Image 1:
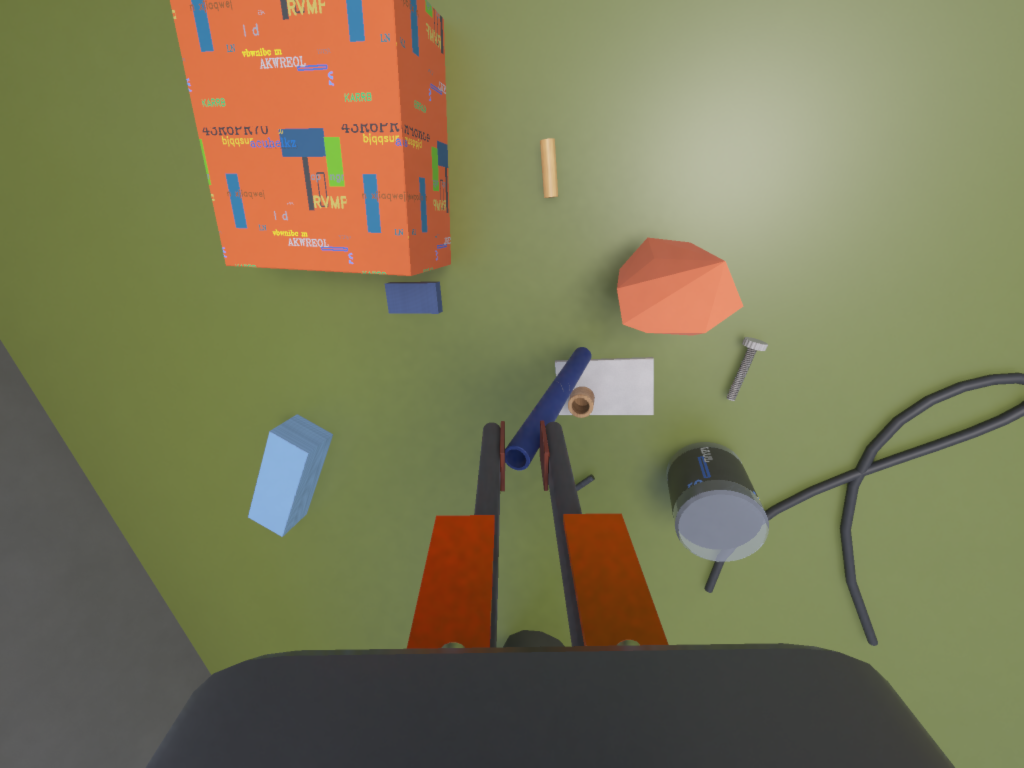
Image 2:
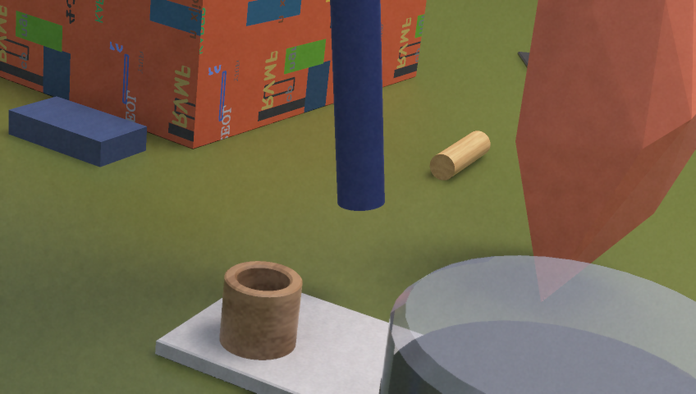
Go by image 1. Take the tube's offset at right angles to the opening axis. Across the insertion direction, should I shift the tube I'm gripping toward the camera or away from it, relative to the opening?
I should shift it away from the camera.

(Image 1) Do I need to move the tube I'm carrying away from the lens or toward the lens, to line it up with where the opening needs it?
I need to move it away from the lens.

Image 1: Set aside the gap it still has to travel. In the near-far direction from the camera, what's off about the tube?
It's too near the camera.

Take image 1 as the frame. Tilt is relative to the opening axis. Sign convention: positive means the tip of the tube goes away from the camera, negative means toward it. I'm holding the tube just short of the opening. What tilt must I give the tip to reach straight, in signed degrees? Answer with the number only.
5

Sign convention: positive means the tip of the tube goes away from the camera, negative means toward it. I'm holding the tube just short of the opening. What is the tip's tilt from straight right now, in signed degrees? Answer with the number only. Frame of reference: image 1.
-5

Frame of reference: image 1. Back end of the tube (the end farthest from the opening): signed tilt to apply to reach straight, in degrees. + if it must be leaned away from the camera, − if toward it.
-5°

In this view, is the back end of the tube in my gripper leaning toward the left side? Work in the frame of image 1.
Yes

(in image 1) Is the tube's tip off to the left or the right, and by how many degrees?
The right, 7°

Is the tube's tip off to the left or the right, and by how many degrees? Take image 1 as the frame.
The right, 7°
